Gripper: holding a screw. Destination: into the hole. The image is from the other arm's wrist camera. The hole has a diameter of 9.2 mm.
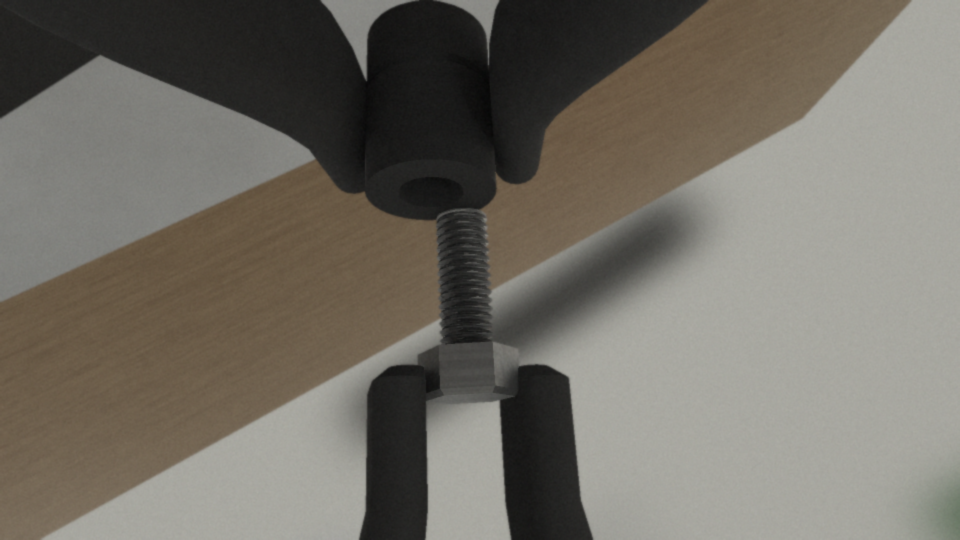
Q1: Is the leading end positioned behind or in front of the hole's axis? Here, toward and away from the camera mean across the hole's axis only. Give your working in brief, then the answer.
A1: Leading end at (461, 216), hole at (431, 192)
Gap along the axis ≈ 0.3 mm
Pushed straight in, it lands at (461, 215)
Its miss has a component of 23.1 px away from the viewer
Scale that way ≈ 3.02 px/mm
Offset = 23.1 / 3.02 = 7.6 mm
So: behind
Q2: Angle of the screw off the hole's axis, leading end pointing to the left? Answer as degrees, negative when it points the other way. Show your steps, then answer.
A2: Leading end at (461, 216)
20 mm back along its center line: (467, 346)
If it were straight, that would be at (466, 344)
The difference has a component of 1.0 px to the right
At about 7.03 px/mm, that's 1.0 / 7.03 = 0.1 mm
Its tail end leans asin(0.1 / 20) = 0° that way
So: 0
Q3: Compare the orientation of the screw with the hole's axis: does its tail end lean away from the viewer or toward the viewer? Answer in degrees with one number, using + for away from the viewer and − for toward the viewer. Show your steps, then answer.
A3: Leading end at (461, 216)
20 mm back along its center line: (467, 346)
If it were straight, that would be at (466, 344)
The difference has a component of 1.3 px away from the viewer
At about 1.66 px/mm, that's 1.3 / 1.66 = 0.8 mm
Its tail end leans asin(0.8 / 20) = 2° that way, so its leading end points toward the viewer
So: 2
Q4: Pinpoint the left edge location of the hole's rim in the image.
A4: (398, 193)
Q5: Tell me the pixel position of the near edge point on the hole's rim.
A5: (429, 176)
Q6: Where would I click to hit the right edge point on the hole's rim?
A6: (463, 191)
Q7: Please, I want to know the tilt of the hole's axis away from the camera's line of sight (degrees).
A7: 63
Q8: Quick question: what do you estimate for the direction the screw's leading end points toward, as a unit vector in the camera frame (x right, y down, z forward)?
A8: [-0.05, -0.95, 0.31]
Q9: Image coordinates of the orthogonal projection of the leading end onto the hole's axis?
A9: (431, 194)
